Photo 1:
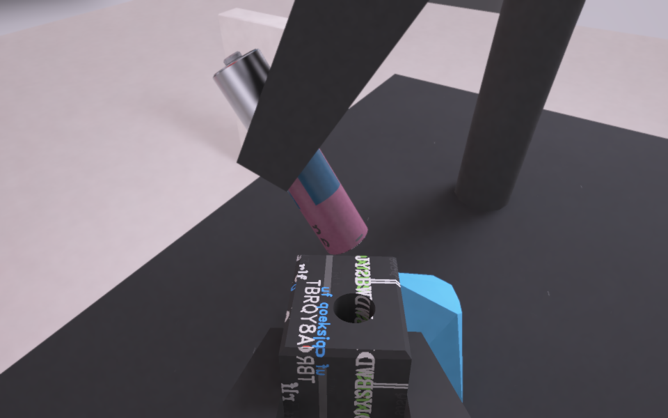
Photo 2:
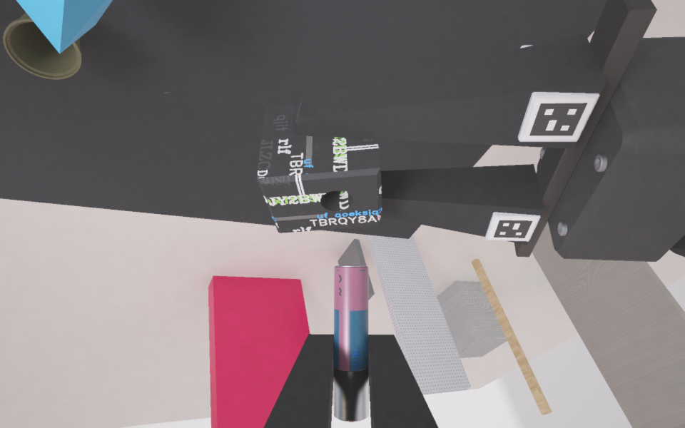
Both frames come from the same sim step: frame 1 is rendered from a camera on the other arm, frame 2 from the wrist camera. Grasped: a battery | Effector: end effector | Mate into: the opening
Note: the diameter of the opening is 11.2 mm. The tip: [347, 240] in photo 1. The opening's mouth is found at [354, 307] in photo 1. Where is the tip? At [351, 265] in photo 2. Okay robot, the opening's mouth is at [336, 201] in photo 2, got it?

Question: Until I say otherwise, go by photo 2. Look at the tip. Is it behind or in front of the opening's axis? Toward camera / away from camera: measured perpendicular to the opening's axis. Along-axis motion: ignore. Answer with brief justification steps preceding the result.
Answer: Photo 2: tip at [351, 265], opening at [336, 201]
Photo 1: tip at [347, 240], opening at [354, 307]
Let g be the gap along the axis, d the offset away from photo 2's camera, and s the offset to the right in photo 2
s ≈ 4.0 mm
In photo 2 it looks 19.8 mm out along the axis: 0.79 g + 0.62 d - 0.01 s = 19.8
In photo 1 it looks -1.9 mm across the axis (right is positive): -1.0 d - 0.05 s = -1.9
Solving: g = 23.8 mm, d = 1.7 mm
Answer: Behind
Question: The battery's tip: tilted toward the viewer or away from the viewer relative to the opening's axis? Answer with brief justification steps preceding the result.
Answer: If it were straight, the battery would be seen about 61° from end-on
It's seen about 91° from end-on
Its back end leans 91 - 61 = 30° away from the viewer, so its tip points toward the viewer
Answer: Toward
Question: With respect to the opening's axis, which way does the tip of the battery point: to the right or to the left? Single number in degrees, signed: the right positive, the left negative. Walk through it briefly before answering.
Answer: Tip at [351, 265]
30 mm back along its center line: [351, 366]
If it were straight, that would be at [355, 365]
The difference has a component of 3.5 px to the left
At about 3.55 px/mm, that's 3.5 / 3.55 = 1.0 mm
Its back end leans asin(1.0 / 30) = 2° that way, so its tip points to the right
Answer: 2
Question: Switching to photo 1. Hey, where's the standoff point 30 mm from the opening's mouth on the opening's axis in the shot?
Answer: [357, 208]
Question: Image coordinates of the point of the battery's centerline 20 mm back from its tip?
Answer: [301, 167]
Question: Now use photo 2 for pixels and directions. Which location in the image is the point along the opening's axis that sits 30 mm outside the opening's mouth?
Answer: [338, 281]
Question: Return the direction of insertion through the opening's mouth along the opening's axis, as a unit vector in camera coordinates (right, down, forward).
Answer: [-0.02, -0.81, 0.59]
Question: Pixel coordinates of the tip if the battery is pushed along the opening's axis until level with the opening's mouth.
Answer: [348, 204]
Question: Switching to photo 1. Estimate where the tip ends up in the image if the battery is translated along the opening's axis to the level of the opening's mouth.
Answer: [346, 317]
